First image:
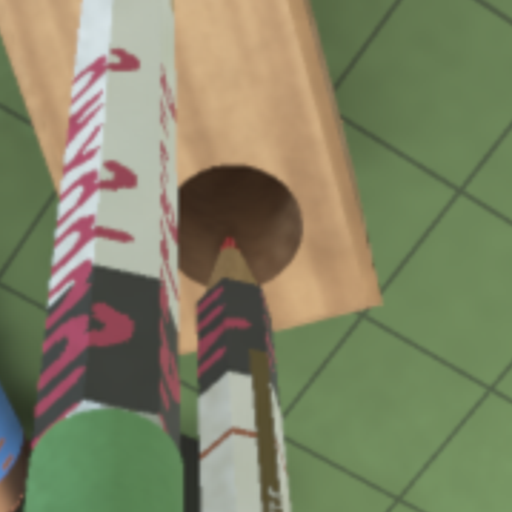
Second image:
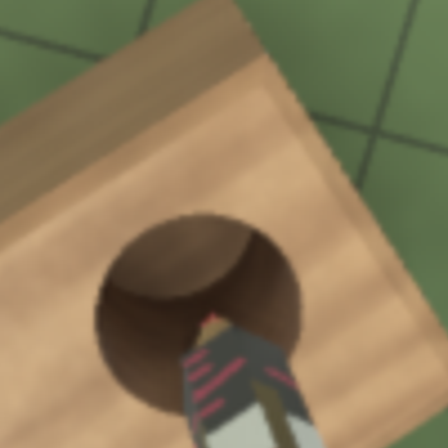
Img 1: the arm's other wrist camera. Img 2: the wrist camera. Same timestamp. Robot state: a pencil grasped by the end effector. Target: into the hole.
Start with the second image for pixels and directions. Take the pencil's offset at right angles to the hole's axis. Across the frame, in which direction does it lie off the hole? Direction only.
right
